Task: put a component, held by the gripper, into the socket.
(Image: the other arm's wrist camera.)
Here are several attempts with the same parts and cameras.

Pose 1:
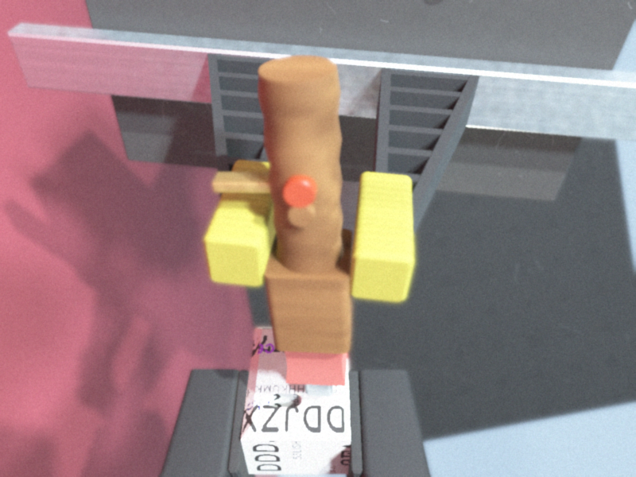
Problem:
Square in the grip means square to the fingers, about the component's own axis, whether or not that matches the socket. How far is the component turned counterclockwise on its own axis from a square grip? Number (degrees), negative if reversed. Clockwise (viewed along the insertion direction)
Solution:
1.1
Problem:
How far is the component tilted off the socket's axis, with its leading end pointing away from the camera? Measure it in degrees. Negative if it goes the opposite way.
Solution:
-5.6
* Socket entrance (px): (285, 399)
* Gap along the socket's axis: 3.8 mm

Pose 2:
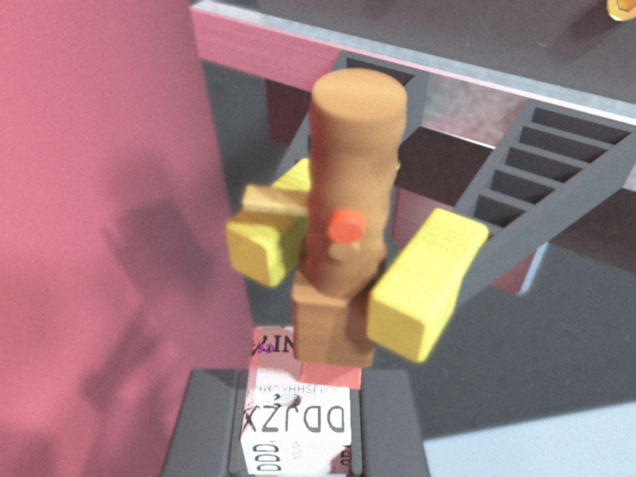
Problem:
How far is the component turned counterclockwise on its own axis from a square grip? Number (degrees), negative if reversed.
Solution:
27.4
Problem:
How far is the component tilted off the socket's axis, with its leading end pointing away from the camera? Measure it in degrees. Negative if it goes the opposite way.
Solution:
4.8
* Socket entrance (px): (285, 399)
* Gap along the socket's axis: 5.9 mm

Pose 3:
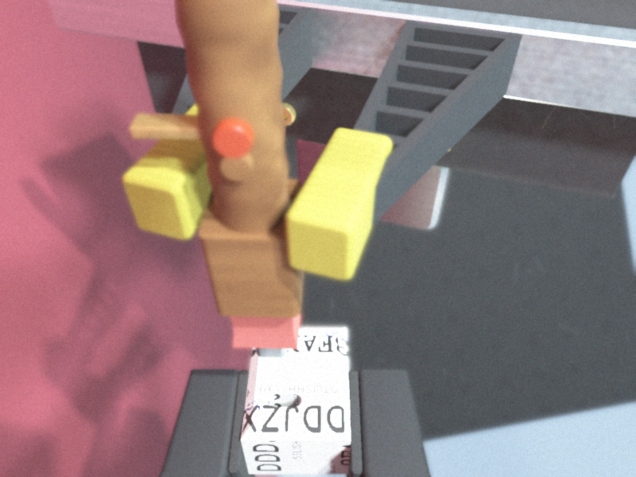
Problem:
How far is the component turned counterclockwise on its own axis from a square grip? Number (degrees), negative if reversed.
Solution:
16.7
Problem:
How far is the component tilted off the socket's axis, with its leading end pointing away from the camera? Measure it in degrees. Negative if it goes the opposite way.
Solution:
1.5
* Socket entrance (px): (285, 399)
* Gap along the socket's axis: 13.6 mm

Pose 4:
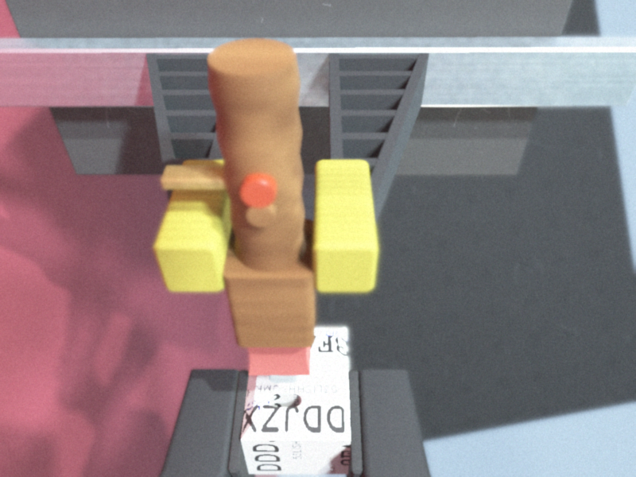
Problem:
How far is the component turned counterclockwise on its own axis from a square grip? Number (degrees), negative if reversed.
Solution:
0.0
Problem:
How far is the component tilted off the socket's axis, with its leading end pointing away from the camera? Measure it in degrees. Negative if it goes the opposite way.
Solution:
0.0
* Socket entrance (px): (285, 399)
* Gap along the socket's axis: 6.9 mm
